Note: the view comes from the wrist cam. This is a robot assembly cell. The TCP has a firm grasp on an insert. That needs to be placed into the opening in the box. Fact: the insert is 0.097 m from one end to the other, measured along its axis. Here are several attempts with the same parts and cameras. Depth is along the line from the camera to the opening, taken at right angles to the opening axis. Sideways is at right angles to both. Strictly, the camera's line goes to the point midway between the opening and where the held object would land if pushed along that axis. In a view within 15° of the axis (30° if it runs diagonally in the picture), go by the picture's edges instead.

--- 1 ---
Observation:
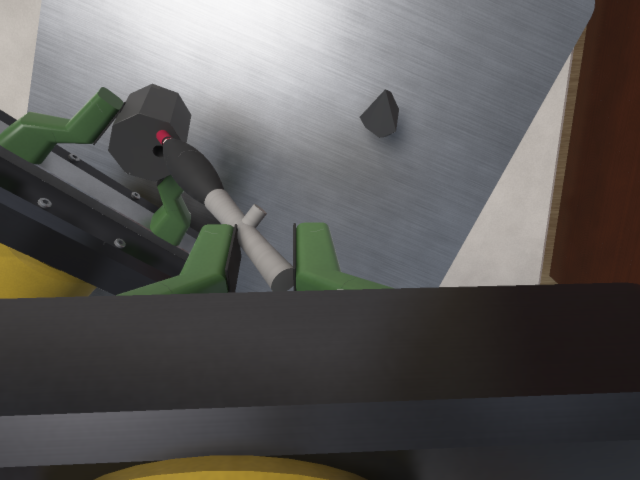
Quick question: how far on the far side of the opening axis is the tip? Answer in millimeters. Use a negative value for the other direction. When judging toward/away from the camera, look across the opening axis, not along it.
-7.8
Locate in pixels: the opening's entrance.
[159, 151]

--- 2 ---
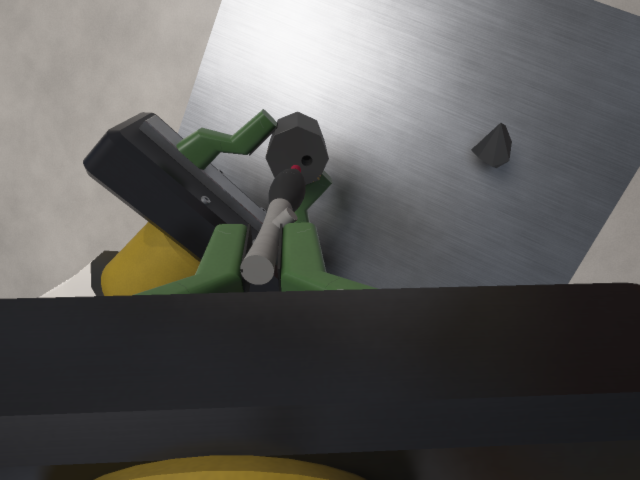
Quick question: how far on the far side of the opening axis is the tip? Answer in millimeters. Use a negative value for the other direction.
1.6
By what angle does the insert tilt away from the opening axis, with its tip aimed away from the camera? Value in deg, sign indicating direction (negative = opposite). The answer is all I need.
2.8
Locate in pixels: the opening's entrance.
[306, 160]

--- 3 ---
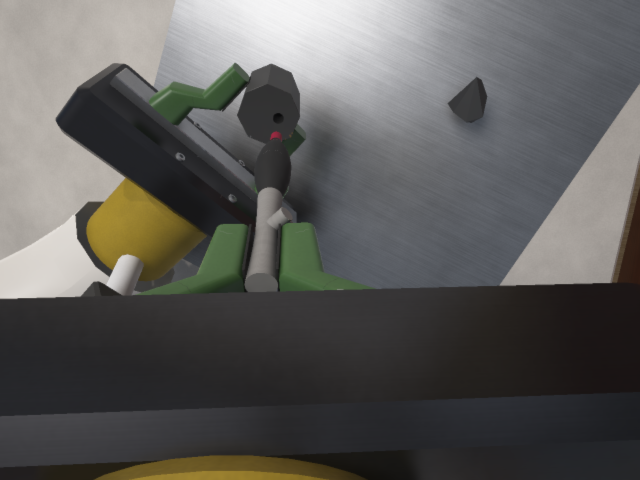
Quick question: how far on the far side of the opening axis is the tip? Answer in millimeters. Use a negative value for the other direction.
0.0
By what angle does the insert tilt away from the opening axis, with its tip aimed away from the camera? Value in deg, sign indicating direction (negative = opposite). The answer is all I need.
0.0
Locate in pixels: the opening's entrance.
[278, 118]

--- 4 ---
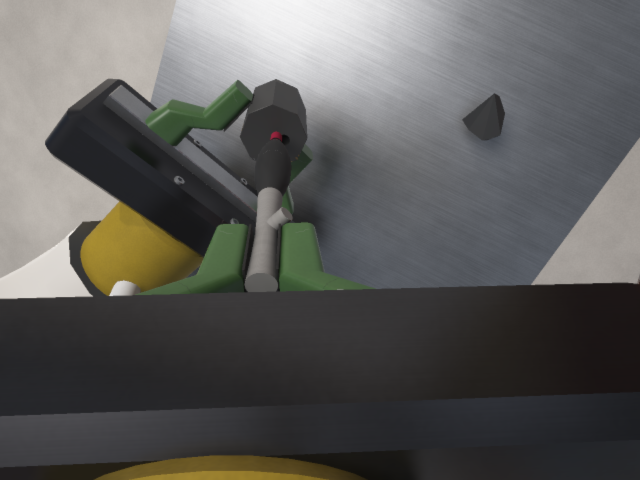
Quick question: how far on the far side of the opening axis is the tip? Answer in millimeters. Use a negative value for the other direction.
-3.0
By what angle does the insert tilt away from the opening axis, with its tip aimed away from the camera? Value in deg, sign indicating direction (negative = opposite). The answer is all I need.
0.5
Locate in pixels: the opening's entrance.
[284, 140]

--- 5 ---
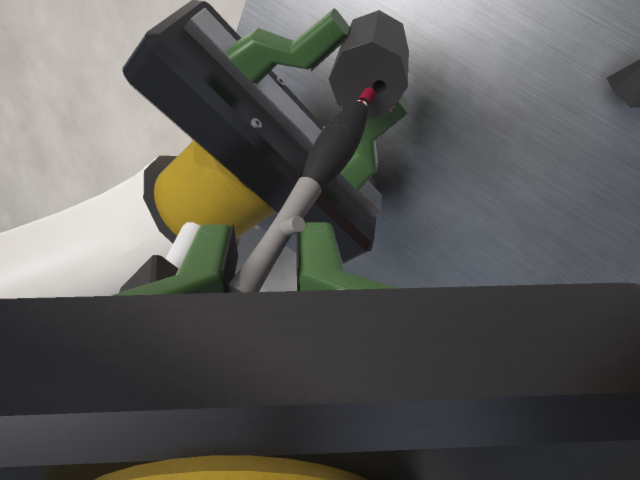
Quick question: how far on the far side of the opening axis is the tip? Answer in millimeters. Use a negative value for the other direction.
2.4
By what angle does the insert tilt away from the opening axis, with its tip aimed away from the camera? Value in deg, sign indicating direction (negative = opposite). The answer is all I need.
-11.7
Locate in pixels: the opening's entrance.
[379, 87]

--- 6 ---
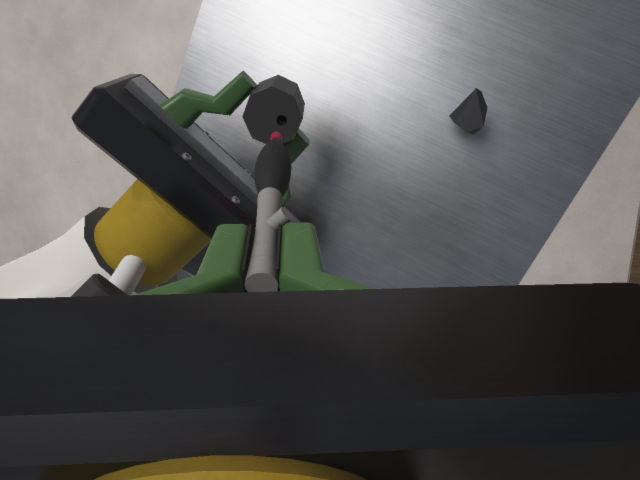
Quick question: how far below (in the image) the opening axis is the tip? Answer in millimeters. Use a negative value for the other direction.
-0.1
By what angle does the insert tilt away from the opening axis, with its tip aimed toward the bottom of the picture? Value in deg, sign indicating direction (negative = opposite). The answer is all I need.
-6.5
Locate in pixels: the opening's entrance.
[281, 120]

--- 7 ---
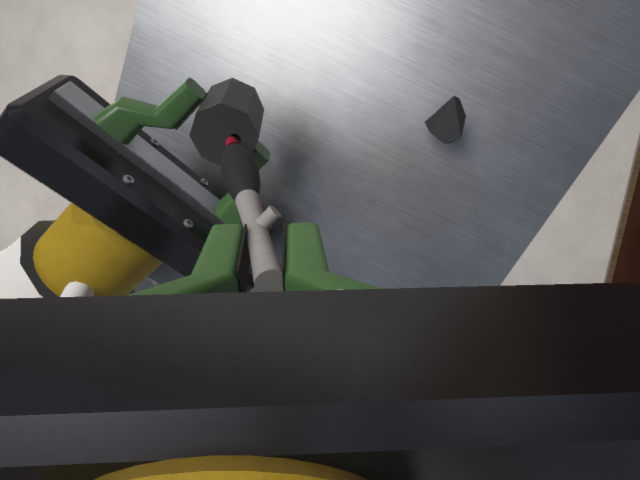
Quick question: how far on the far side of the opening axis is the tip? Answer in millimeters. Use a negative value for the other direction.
-0.1
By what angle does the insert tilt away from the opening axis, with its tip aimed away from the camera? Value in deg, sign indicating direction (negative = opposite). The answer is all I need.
6.1
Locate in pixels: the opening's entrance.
[234, 139]

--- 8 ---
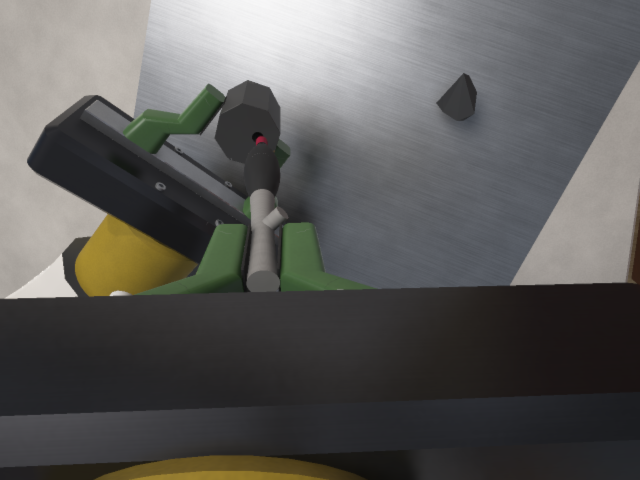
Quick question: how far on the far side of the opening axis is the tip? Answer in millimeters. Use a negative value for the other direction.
-2.1
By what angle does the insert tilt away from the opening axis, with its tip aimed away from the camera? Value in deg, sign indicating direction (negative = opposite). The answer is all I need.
1.2
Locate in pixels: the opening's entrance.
[257, 137]
